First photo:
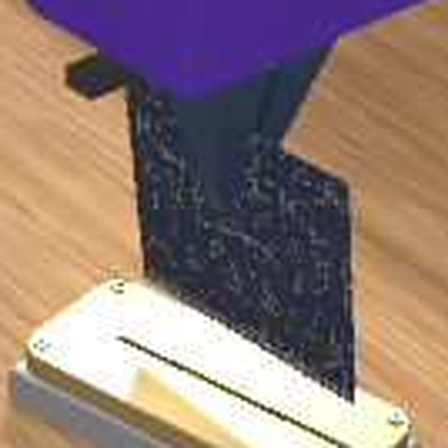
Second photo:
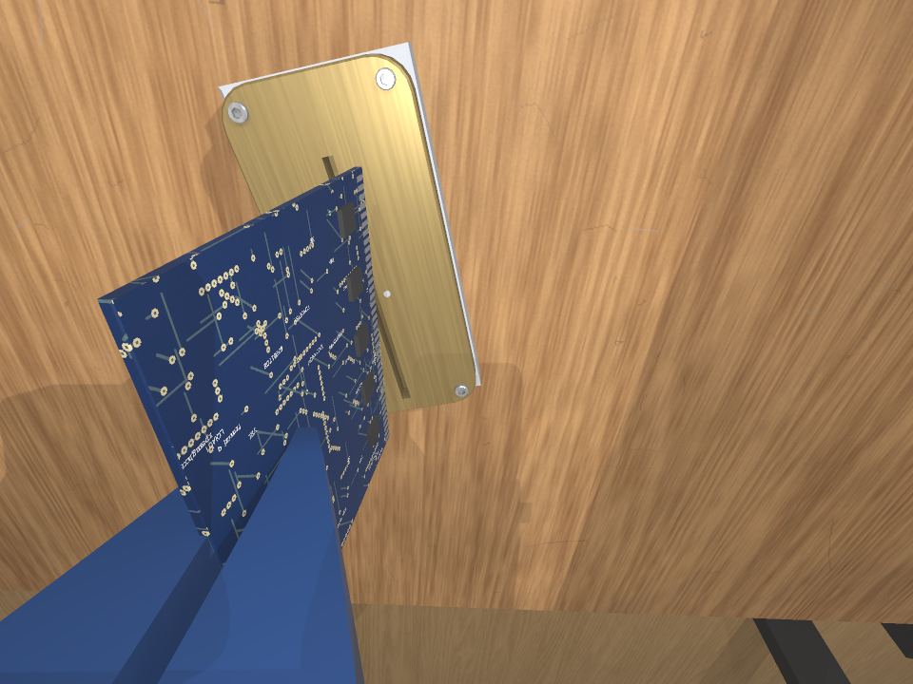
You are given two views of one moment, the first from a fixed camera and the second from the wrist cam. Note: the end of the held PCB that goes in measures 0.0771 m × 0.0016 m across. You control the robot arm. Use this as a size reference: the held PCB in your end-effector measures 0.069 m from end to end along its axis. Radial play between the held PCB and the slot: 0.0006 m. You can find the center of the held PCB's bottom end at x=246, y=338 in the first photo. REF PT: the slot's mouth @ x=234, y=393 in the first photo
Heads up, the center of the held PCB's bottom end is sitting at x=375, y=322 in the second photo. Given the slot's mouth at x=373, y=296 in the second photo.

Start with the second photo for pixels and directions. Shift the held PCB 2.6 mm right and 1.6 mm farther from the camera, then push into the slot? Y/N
No. That move goes the wrong way. Tilt the held PCB's rear end 10 deg right, pivoting on its leading end. Twist it 11 deg counterclockwise, as seen from its rear end. Move the held PCB 2.6 mm left and 1.6 mm farther from the camera. Then slide it straight in.
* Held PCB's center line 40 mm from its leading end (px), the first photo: x=238, y=218
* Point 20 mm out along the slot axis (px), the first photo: x=241, y=332
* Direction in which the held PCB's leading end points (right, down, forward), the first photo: [0.07, 0.76, 0.64]
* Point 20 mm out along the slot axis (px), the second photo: x=361, y=331
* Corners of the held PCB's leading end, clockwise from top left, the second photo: x=356, y=174, x=363, y=174, x=389, y=431, x=384, y=430
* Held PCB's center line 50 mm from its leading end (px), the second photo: x=284, y=459
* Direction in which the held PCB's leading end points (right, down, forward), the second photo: [0.16, -0.50, 0.85]
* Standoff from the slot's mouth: 16.4 mm
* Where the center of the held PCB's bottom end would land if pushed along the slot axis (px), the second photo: x=383, y=293
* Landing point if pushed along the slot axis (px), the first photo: x=240, y=388
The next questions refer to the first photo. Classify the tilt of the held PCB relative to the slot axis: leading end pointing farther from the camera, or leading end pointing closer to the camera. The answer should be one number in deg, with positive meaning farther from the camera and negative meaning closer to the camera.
6
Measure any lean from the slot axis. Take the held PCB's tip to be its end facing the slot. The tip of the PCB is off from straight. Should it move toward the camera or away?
toward
